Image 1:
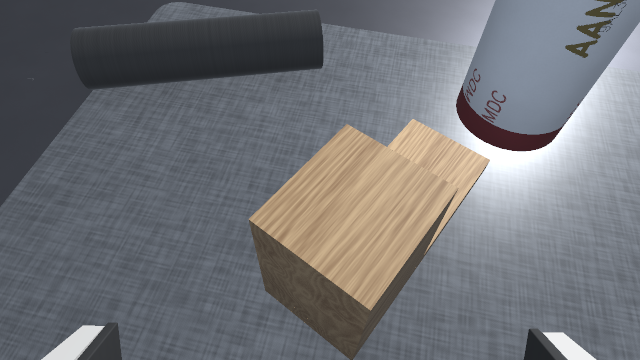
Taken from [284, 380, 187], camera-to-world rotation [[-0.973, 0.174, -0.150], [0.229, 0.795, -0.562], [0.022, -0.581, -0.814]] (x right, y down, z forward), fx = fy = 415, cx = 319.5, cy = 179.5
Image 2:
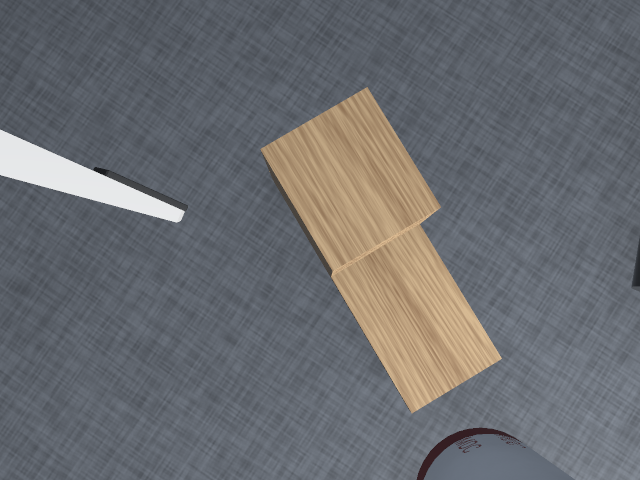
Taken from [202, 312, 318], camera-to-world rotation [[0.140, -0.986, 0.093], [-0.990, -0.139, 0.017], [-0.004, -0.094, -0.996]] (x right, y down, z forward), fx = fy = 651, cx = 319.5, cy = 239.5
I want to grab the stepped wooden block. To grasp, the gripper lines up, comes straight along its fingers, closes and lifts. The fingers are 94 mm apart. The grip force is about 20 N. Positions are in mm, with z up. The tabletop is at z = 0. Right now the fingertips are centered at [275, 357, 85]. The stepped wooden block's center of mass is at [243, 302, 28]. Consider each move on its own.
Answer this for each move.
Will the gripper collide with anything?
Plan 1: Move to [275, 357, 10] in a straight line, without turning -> No.
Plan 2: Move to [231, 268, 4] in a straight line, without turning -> Yes.
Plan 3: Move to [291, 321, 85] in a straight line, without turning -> No.
